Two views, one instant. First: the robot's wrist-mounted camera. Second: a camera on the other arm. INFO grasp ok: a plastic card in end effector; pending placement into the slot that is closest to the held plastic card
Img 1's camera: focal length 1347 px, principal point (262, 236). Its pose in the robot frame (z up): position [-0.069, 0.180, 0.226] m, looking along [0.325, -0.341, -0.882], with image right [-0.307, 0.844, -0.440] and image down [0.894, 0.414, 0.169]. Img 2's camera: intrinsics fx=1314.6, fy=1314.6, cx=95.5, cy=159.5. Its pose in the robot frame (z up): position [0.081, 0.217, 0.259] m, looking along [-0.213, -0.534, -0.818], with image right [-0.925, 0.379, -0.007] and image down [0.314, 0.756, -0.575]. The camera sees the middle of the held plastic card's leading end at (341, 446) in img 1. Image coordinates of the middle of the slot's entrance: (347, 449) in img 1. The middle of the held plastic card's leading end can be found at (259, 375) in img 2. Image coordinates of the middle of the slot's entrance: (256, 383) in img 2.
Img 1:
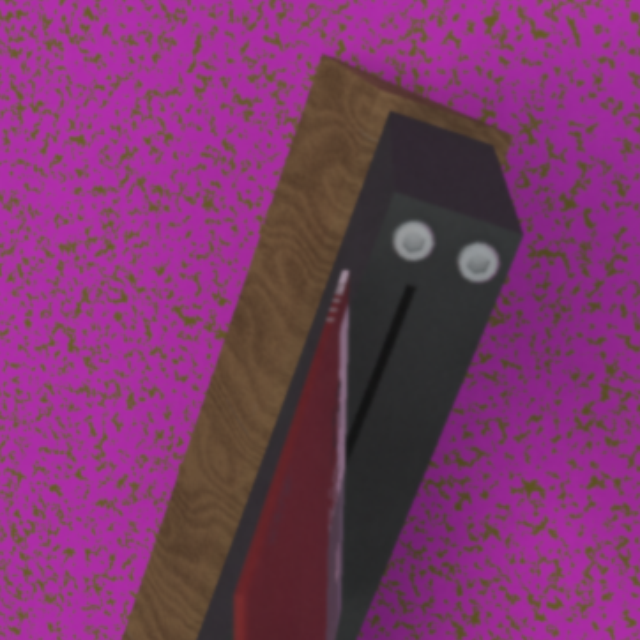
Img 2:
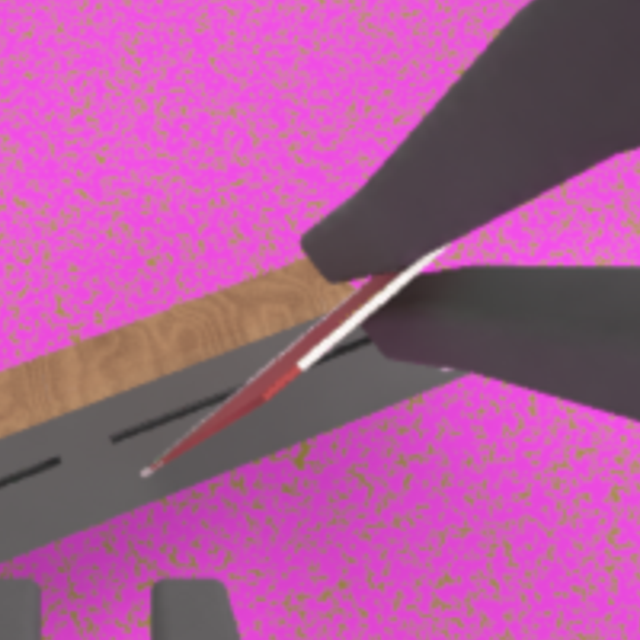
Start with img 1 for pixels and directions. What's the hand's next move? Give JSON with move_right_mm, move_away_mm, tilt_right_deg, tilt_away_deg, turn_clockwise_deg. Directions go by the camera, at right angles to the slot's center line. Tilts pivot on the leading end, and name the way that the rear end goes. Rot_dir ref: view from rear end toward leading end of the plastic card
{"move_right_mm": 0.9, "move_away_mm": 1.1, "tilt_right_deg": 5, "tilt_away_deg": 2, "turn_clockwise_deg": 18}
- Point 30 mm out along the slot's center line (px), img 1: (344, 560)
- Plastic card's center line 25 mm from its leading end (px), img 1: (322, 529)
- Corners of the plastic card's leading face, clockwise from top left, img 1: (342, 279), (349, 279), (341, 600), (335, 600)
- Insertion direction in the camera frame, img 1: [0.08, -0.32, 0.95]
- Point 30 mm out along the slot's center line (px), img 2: (308, 369)
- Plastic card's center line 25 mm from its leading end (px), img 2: (297, 348)
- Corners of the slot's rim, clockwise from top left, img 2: (115, 434), (388, 328), (391, 335), (118, 441)
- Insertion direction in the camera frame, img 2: [-0.14, 0.24, 0.96]
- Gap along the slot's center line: 1.1 mm
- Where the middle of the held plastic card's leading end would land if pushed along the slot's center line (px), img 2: (258, 375)
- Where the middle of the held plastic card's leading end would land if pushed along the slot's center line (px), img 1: (342, 442)
